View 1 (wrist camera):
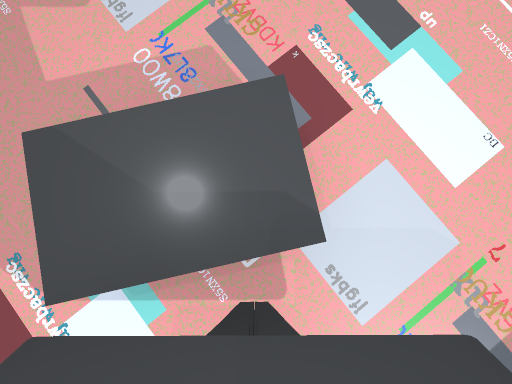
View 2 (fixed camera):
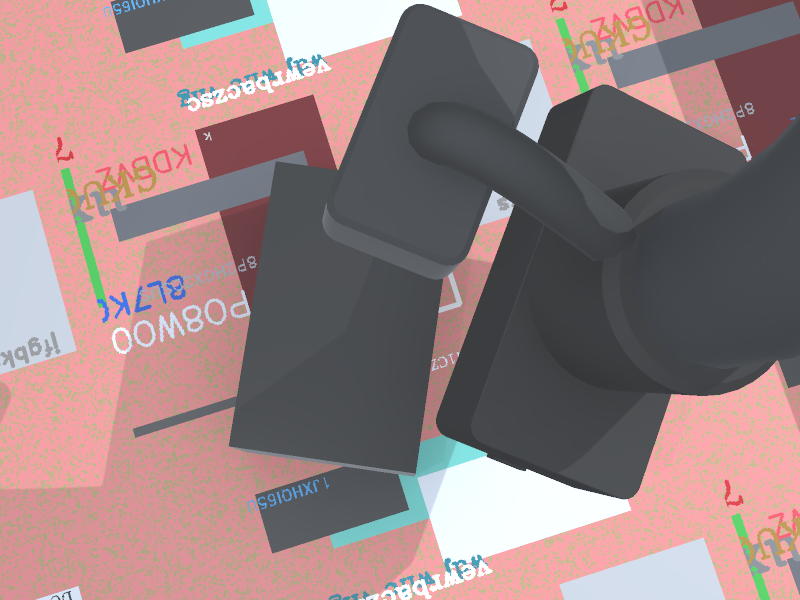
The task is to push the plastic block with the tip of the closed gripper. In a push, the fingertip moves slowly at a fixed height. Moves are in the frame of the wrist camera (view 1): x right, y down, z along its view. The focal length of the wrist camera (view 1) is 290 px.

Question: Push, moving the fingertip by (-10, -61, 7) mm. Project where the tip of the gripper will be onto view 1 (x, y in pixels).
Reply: (231, 162)

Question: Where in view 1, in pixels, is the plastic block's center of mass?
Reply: (186, 193)

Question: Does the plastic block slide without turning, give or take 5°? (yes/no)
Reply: no
